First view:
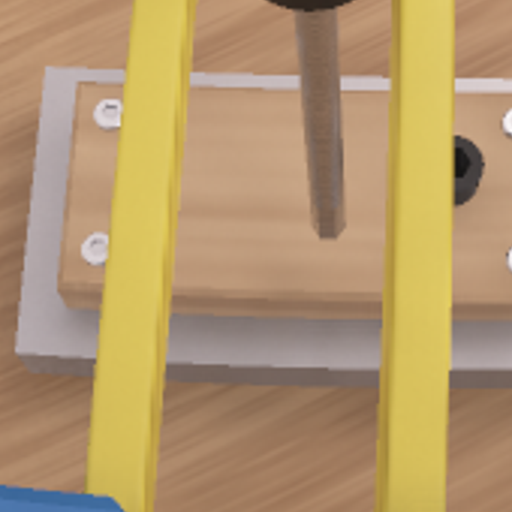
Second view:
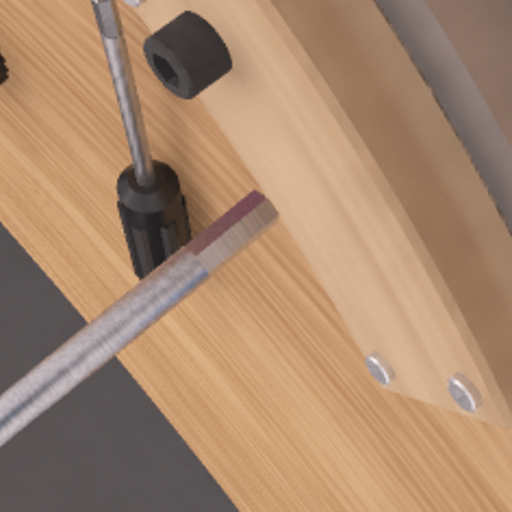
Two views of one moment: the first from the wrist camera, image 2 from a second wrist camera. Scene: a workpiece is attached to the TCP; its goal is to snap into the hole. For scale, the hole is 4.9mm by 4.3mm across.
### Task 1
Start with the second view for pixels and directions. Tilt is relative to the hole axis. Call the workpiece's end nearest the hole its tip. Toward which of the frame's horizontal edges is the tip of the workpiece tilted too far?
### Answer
Toward the top edge
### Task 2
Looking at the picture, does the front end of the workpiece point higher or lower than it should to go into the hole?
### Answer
higher
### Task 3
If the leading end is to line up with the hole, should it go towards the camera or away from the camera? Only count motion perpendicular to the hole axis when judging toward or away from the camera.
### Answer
away
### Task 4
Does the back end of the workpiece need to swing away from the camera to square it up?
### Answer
No
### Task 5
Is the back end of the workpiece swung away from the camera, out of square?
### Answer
Yes
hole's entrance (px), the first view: (453, 163)
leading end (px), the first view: (328, 227)
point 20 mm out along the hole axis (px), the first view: (469, 106)
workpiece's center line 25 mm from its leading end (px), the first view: (323, 138)
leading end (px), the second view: (268, 204)
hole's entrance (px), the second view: (166, 70)
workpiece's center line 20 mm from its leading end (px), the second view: (123, 321)
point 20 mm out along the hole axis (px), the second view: (28, 172)
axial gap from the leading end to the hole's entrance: 2.9 mm
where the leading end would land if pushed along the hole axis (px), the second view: (287, 188)
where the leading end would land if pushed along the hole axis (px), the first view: (328, 233)
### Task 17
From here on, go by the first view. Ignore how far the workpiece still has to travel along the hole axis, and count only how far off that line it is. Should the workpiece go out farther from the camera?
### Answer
Yes
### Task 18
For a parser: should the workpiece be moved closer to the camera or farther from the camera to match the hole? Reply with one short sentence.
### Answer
It should be moved farther from the camera.
